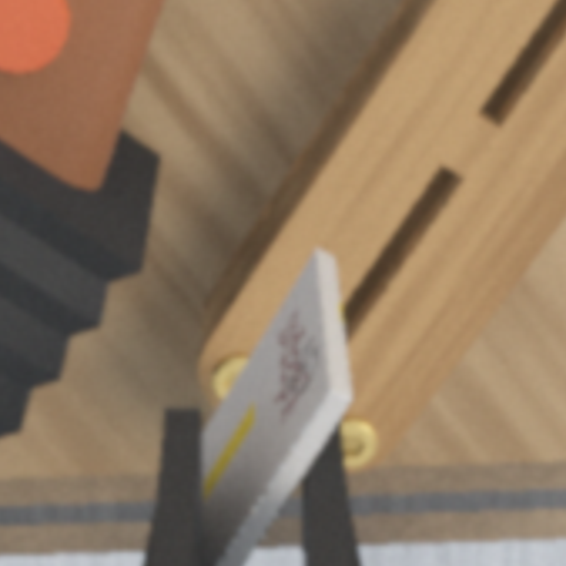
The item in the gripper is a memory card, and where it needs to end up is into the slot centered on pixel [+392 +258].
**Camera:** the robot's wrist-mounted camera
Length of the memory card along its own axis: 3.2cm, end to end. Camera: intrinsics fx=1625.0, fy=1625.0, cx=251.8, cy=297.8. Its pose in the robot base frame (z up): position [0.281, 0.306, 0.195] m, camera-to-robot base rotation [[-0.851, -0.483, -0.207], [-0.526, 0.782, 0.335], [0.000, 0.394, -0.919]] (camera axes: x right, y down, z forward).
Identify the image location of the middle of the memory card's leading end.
(267, 346)

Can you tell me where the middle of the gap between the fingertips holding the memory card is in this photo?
(252, 440)

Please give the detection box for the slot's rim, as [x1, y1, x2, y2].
[323, 165, 463, 346]

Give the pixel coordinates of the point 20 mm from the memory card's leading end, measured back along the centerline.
(269, 438)

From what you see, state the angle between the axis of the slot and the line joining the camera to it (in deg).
22 degrees

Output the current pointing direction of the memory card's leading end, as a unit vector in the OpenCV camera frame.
[0.00, -0.39, 0.92]

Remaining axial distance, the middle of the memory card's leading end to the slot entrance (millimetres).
25.8 mm

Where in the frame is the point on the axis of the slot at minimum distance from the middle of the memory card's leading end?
(412, 350)

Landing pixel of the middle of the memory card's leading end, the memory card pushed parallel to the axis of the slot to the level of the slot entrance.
(265, 254)

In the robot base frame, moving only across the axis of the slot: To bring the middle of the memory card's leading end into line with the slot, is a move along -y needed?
Yes

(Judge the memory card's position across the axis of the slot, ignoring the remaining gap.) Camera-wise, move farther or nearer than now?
Farther

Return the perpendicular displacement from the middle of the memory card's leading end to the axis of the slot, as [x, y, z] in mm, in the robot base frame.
[-13.0, -7.5, 0.0]

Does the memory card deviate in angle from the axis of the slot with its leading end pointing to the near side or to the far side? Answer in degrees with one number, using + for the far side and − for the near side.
0

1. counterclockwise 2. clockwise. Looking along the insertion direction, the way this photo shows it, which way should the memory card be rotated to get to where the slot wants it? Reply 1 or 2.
2

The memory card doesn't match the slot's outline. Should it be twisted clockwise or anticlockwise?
clockwise

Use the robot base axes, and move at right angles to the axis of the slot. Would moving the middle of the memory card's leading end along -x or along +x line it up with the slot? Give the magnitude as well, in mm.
-x, 13.0 mm

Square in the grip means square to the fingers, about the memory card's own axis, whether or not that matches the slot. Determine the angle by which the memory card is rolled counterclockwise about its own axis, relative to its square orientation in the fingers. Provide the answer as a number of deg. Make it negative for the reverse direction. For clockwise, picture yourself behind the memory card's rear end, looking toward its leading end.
-29

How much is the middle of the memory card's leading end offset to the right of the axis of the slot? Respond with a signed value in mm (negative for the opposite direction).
-14.8

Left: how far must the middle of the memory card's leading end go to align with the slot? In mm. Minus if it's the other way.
-14.8

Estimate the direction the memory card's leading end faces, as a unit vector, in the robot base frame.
[0.00, 0.00, -1.00]

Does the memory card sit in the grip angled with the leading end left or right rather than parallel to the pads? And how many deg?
0 degrees
